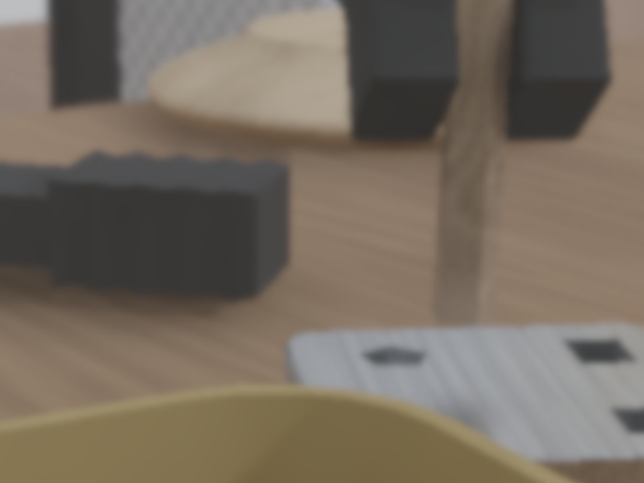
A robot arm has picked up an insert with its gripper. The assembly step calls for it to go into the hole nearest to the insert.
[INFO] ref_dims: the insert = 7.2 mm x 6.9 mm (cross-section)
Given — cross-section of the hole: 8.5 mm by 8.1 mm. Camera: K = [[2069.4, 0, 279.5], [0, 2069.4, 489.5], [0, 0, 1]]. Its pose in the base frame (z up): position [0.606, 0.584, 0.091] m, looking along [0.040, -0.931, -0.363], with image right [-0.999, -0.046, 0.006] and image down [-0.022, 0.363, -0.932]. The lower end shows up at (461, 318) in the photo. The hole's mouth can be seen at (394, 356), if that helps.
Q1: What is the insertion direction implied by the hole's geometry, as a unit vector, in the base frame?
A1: [0.00, 0.00, -1.00]
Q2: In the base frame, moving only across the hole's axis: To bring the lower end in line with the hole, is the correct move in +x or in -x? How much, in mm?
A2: +x, 8 mm
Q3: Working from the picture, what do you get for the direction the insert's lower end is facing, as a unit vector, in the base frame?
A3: [0.02, -0.02, -1.00]
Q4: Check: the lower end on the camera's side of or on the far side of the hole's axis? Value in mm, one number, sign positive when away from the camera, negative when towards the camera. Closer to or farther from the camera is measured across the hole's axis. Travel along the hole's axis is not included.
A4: -4
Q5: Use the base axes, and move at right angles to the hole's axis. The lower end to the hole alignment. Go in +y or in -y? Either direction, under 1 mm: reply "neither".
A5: -y
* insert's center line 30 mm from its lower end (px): (477, 60)
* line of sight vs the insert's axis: 72 deg
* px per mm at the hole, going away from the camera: 2.5
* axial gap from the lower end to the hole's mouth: 6 mm
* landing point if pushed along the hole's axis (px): (459, 367)
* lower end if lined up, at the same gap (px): (395, 308)
